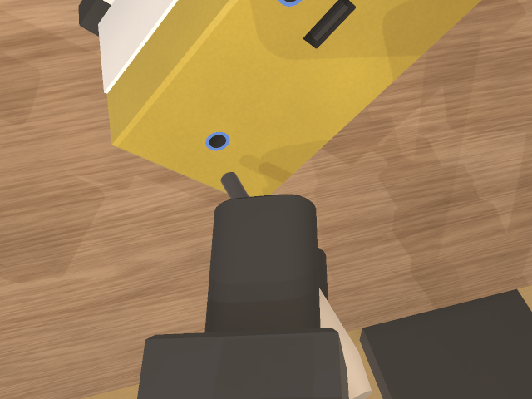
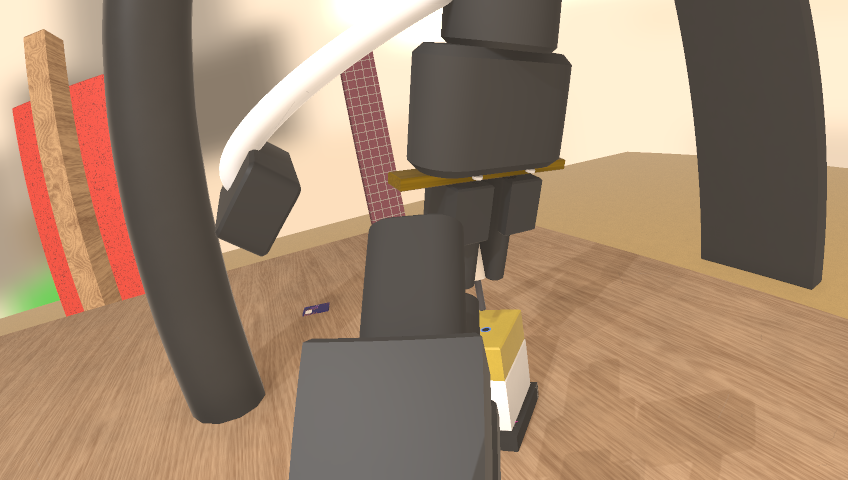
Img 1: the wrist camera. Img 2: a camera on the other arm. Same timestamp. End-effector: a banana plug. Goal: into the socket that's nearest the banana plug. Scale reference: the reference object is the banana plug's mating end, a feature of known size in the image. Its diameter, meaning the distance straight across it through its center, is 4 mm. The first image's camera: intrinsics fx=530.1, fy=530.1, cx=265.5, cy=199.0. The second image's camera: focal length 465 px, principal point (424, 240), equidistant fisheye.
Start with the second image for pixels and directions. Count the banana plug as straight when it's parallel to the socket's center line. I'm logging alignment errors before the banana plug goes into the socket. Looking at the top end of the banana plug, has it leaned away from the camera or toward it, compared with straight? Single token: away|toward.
away
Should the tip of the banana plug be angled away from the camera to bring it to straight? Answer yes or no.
yes
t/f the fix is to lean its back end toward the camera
true
